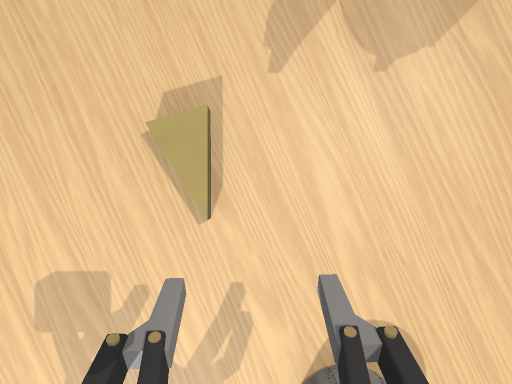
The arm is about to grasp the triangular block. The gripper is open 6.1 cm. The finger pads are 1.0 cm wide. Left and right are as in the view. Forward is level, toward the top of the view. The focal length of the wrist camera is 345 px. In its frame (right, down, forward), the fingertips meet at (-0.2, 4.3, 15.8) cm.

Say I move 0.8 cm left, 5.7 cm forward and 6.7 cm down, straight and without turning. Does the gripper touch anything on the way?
No
